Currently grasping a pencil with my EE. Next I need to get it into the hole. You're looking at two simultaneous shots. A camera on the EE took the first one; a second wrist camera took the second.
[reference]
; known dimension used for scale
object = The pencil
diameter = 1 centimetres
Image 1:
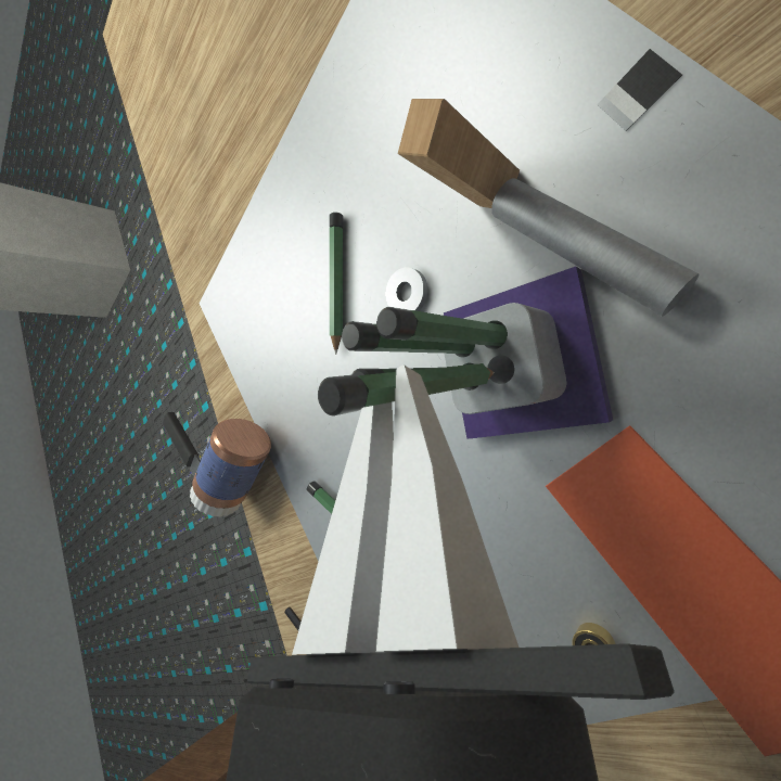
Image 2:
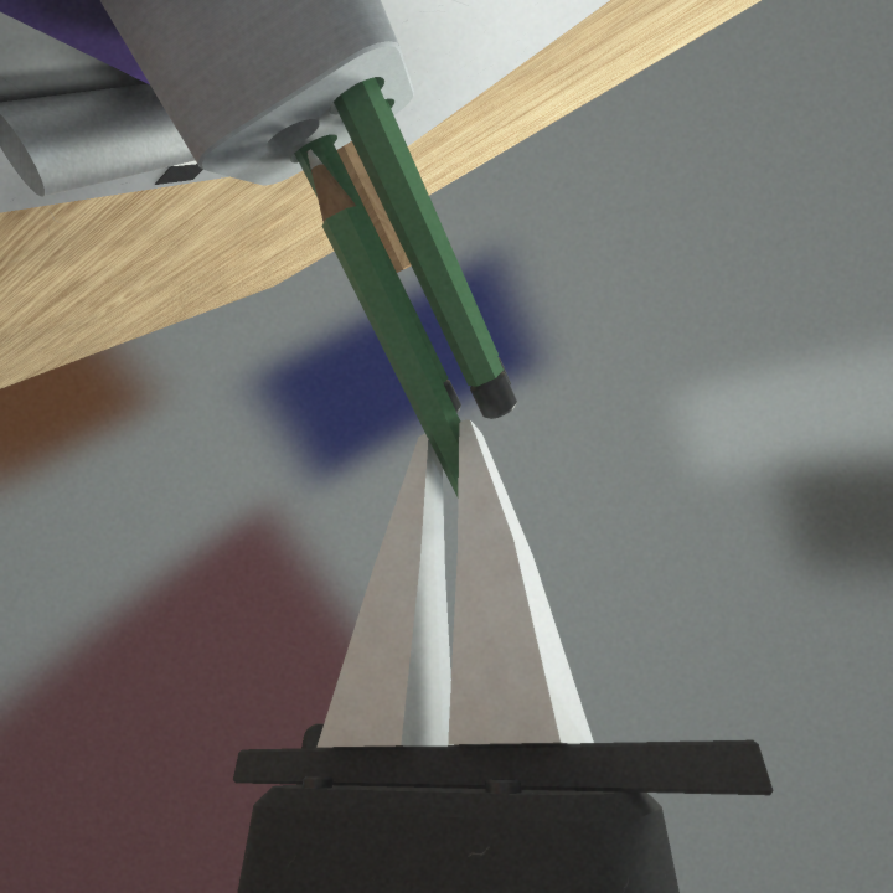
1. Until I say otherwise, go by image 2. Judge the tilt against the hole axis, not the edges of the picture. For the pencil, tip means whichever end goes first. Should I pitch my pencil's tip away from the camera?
No.
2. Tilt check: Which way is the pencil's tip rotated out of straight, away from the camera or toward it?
The tip is rotated 2° away from the camera.
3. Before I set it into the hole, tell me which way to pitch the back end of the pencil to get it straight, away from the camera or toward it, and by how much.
Away from the camera by 2°
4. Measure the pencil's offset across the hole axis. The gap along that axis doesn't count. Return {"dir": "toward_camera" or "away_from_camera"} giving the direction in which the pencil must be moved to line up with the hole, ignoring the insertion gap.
{"dir": "away_from_camera"}
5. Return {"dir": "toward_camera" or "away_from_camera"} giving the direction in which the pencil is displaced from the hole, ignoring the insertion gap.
{"dir": "toward_camera"}
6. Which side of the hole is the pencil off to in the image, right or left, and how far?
Right, 1.8 mm
